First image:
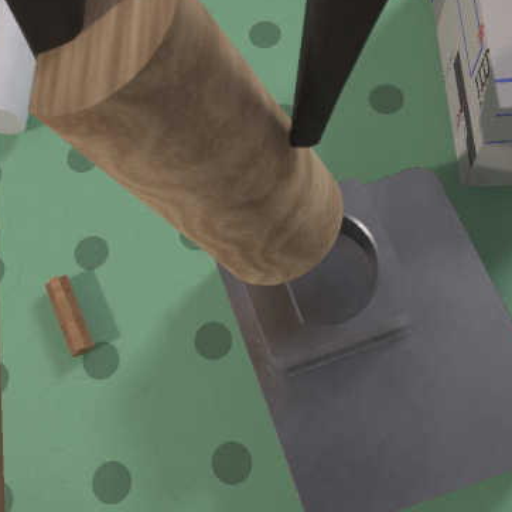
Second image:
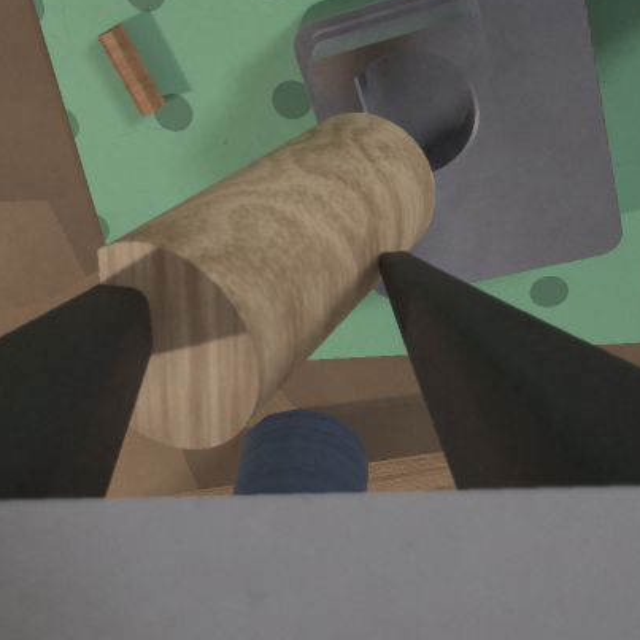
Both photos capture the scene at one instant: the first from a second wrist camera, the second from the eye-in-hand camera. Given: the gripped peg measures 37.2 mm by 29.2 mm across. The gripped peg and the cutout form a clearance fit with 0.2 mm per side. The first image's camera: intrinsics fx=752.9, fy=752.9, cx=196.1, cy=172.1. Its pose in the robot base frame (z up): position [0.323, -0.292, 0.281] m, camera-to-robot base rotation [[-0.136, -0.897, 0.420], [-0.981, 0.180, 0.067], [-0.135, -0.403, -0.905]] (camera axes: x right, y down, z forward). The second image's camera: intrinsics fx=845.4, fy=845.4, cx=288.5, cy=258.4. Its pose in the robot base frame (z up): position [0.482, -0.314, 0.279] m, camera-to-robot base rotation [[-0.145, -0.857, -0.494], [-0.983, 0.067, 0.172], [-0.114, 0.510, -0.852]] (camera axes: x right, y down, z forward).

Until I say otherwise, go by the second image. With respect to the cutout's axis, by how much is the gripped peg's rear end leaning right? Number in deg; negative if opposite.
-20
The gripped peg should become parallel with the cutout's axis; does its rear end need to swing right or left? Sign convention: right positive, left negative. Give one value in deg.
20
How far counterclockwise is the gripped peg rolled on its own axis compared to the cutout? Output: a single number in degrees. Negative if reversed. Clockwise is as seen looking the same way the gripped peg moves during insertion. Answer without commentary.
-18
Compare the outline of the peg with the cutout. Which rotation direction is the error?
Clockwise
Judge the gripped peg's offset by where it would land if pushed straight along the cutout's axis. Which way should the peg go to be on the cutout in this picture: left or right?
right
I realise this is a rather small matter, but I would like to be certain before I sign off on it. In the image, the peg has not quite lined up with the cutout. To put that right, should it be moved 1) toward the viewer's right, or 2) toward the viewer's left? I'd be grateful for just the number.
1
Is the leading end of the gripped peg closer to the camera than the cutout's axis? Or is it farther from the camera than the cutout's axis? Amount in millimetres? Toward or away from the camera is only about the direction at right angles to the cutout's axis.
0 mm
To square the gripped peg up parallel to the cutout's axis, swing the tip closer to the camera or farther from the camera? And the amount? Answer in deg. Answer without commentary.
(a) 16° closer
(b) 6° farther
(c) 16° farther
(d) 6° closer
d
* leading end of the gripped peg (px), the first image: (275, 218)
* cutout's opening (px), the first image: (317, 264)
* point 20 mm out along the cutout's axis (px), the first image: (318, 244)
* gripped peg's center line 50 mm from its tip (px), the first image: (183, 124)
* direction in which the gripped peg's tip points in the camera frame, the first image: [0.47, 0.45, 0.76]
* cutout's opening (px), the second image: (408, 118)
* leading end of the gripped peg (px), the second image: (361, 188)
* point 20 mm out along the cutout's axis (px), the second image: (409, 146)
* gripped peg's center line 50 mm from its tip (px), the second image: (262, 266)
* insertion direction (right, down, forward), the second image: [0.11, -0.51, 0.85]
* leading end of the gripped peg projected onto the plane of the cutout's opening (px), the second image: (367, 119)
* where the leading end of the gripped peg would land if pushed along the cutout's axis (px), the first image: (280, 267)
